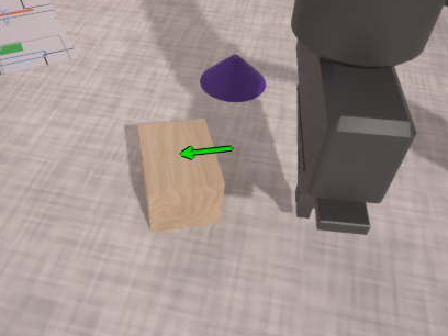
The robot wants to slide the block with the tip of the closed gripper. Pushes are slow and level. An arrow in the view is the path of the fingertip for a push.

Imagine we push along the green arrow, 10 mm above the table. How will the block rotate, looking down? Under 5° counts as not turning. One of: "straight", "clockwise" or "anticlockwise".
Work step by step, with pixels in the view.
The push goes from (230, 148) to (182, 153).
In the view, it goes mostly left.
The center of mass is at (178, 173). Projected to the push's height, it's at (178, 182).
The push's line passes above the center of mass.
Pushing left, above the center of mass, turns it counterclockwise.
Answer: anticlockwise
